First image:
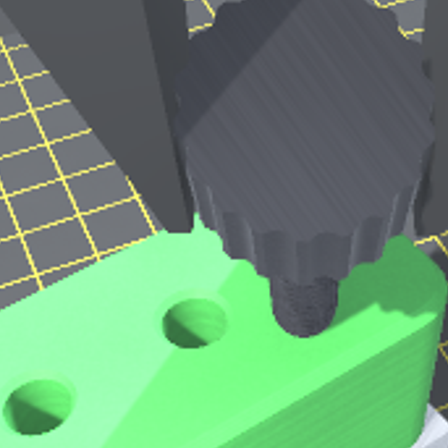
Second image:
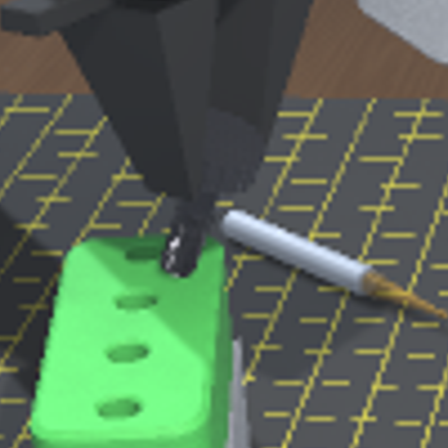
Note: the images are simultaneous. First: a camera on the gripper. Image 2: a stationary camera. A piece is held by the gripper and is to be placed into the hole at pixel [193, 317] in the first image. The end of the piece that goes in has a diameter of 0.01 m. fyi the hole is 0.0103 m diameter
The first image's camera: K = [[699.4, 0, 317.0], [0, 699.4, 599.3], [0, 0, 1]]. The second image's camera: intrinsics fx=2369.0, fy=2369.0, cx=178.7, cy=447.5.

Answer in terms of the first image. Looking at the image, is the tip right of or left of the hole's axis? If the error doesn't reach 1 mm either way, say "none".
right

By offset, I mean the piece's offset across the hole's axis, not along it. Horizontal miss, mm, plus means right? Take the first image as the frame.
16.9 mm

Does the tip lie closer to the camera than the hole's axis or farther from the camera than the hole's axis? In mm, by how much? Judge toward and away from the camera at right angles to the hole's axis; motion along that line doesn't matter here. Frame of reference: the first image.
closer, 2.8 mm

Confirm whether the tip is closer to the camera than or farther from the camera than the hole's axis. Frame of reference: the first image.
closer

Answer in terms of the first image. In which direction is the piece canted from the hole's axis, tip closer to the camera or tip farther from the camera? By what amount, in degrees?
farther, 23 deg

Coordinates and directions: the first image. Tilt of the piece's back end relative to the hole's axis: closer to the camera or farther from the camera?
closer
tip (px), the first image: (304, 306)
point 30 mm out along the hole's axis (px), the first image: (143, 116)
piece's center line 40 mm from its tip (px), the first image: (305, 124)
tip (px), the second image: (177, 265)
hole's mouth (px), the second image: (135, 299)
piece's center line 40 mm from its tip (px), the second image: (217, 143)
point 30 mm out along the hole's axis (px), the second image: (123, 192)
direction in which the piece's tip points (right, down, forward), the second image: [-0.25, 0.70, 0.67]
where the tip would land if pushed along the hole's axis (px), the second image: (178, 272)
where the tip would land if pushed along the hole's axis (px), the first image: (304, 316)

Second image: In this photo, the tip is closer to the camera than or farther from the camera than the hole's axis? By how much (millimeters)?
farther, 12.6 mm

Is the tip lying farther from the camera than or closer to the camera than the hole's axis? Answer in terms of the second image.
farther

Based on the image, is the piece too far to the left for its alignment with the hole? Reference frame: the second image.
No

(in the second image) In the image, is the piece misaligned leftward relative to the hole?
No

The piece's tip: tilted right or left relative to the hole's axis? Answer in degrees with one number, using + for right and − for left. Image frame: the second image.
-19

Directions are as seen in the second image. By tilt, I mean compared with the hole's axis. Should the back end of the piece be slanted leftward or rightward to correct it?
It should be slanted leftward.
